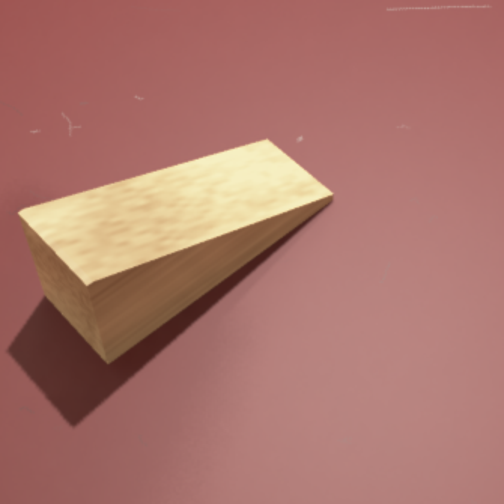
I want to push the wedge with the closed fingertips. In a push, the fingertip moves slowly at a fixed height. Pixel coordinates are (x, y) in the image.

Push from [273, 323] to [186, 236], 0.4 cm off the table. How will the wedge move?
It slides, and turns counterclockwise by about 35° (seen from above).
